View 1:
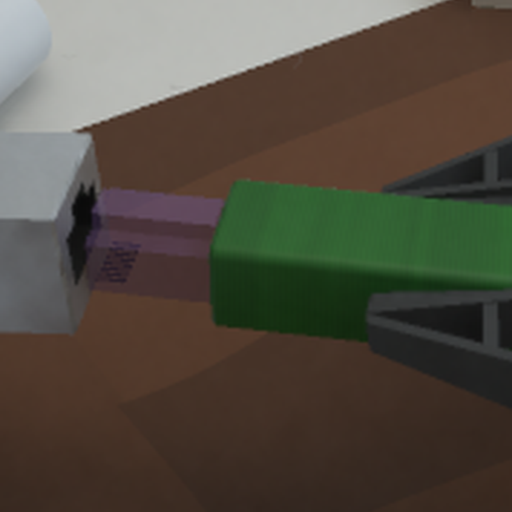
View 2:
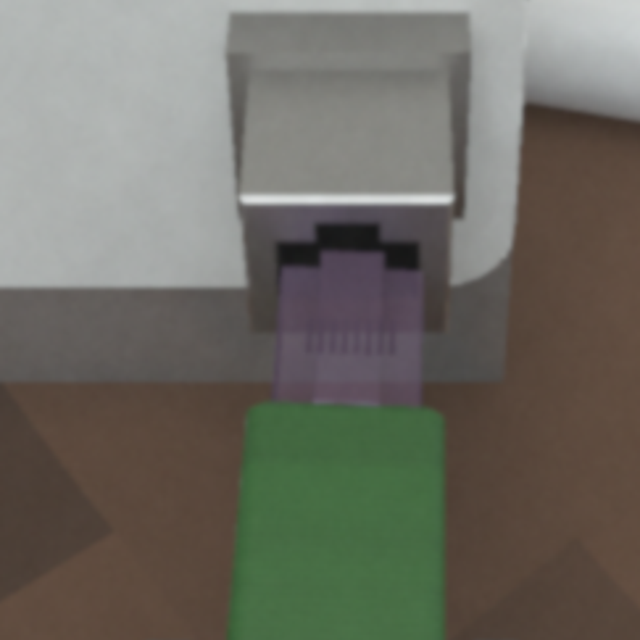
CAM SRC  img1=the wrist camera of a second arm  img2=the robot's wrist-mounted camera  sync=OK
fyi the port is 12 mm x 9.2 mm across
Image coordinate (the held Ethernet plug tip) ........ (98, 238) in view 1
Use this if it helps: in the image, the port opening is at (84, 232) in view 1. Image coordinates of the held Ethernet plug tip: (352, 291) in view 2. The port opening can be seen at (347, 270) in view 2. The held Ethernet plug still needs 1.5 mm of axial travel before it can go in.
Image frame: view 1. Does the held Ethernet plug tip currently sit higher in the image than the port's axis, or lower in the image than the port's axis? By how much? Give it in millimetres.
1 mm lower
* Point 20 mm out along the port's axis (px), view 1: (250, 237)

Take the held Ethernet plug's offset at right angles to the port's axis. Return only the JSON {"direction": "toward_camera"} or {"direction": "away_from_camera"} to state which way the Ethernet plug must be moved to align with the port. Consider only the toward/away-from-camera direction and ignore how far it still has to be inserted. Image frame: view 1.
{"direction": "toward_camera"}

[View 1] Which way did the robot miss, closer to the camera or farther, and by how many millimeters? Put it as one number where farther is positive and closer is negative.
+1 mm
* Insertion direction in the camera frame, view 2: [0.02, -0.67, 0.74]

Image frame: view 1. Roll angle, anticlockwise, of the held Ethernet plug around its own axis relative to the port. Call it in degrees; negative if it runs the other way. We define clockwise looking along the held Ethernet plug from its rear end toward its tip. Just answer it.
-1
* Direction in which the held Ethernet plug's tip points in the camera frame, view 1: [-0.99, -0.10, 0.10]
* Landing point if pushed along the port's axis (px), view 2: (352, 278)
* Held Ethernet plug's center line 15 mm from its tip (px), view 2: (345, 444)

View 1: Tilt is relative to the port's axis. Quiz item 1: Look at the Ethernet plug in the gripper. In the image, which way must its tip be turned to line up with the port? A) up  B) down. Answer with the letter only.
B
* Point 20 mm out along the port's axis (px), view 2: (344, 465)

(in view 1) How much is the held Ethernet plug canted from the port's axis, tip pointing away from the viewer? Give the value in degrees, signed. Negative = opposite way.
-1

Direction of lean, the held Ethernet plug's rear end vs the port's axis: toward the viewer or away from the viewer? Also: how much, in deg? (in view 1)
1° away
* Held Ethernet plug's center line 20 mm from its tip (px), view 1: (264, 255)
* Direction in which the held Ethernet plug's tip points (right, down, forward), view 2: [0.04, -0.72, 0.69]
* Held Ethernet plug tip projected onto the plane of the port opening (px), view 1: (86, 237)
